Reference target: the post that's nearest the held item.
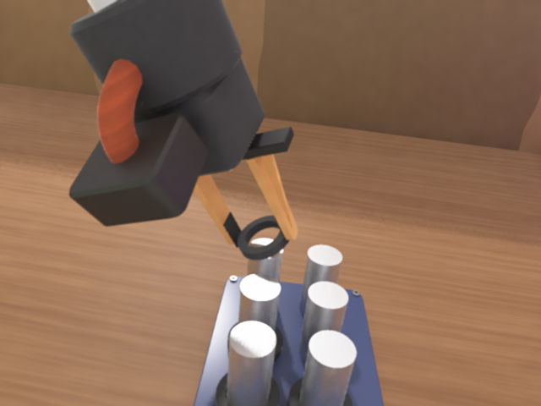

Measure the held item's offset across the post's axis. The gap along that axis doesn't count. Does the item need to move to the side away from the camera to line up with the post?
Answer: Yes

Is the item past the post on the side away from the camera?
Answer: No

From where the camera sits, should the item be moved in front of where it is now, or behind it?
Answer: behind

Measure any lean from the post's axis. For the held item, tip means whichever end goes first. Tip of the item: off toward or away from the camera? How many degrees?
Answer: Away, 9°

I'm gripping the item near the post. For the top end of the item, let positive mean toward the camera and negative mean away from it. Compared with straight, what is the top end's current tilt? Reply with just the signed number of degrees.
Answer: 9

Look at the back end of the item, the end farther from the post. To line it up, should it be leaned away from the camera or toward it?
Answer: Away

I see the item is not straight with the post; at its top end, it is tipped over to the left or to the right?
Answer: It is tipped to the left.

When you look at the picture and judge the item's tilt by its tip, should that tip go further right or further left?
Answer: The tip should go further left.

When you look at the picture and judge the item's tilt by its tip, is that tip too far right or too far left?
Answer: The tip is too far right.
